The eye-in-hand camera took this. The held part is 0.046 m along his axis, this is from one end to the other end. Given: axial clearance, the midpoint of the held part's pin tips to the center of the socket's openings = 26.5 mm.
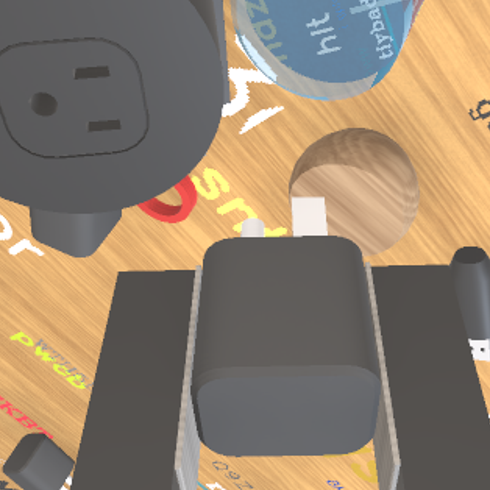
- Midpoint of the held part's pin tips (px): (282, 224)
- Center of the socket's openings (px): (72, 102)
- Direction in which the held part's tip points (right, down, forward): [-0.01, -0.70, 0.72]
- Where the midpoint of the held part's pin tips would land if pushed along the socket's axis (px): (267, 146)
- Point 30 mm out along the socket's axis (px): (59, 195)
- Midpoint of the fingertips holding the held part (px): (283, 297)
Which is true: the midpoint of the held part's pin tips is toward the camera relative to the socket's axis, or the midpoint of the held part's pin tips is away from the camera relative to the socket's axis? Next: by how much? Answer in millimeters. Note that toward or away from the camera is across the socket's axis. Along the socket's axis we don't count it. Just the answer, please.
Away, 11.8 mm
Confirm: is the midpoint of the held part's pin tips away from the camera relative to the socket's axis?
Yes
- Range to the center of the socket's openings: 15.5 cm
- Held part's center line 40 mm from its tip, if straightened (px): (313, 390)
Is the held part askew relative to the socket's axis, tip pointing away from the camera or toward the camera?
Away
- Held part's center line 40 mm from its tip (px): (285, 386)
